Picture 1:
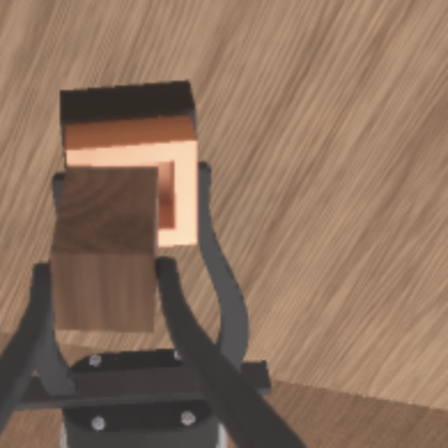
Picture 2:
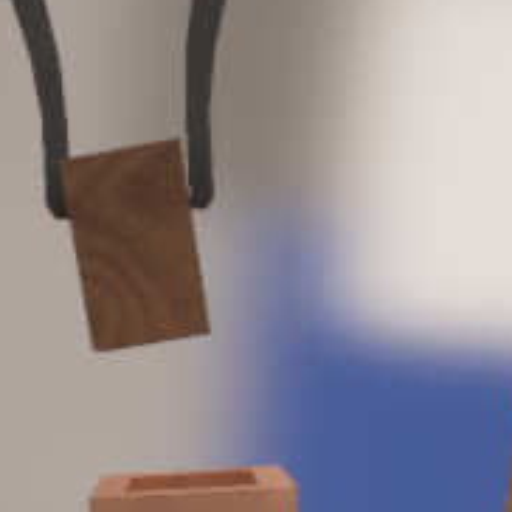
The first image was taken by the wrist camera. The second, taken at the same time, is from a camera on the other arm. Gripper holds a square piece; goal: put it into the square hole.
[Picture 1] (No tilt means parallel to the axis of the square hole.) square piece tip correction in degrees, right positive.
-6
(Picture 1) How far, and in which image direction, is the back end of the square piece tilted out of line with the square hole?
6° to the left
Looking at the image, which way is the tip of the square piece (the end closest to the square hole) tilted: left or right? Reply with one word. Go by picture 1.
right
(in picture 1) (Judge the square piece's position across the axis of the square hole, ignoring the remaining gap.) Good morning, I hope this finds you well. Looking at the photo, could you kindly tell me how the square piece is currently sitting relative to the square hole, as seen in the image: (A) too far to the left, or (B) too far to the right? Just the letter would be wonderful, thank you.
A
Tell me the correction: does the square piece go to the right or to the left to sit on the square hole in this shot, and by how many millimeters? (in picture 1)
To the right, 5 millimeters
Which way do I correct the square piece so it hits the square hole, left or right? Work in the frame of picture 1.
right
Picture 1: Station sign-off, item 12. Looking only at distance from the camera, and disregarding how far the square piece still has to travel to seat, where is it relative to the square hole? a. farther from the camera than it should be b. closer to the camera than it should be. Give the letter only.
b
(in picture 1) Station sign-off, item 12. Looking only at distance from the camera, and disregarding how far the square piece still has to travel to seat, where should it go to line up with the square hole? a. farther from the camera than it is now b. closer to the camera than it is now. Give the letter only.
a
